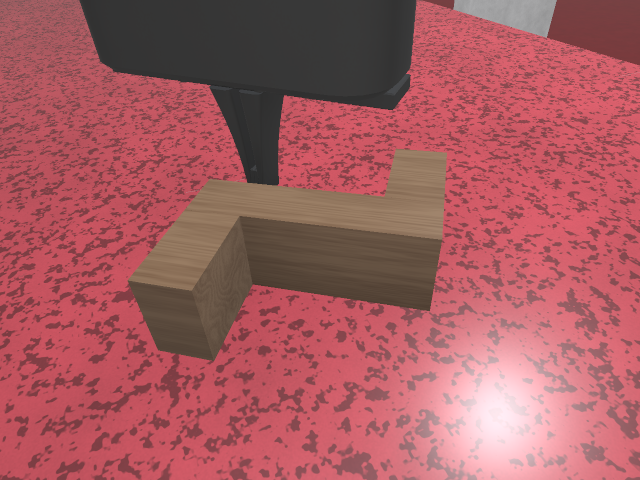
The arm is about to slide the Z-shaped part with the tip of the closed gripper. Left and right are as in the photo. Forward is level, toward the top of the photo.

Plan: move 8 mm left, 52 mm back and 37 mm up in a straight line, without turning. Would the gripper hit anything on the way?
Yes.
